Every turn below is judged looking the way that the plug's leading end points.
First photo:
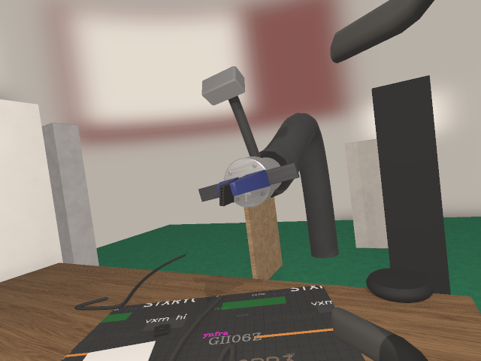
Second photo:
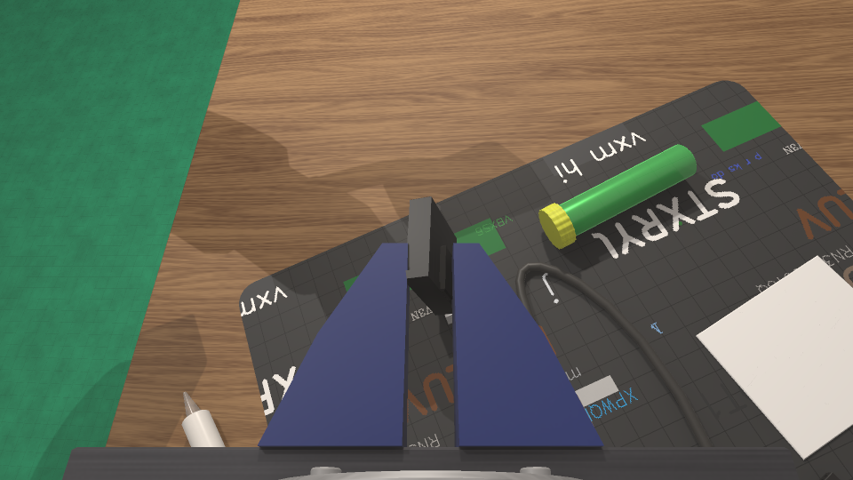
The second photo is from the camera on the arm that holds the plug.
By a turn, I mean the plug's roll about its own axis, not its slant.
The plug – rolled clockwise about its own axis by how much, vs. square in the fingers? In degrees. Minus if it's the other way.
-19.2

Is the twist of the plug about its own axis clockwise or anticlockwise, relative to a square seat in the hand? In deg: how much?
19.2 degrees anticlockwise
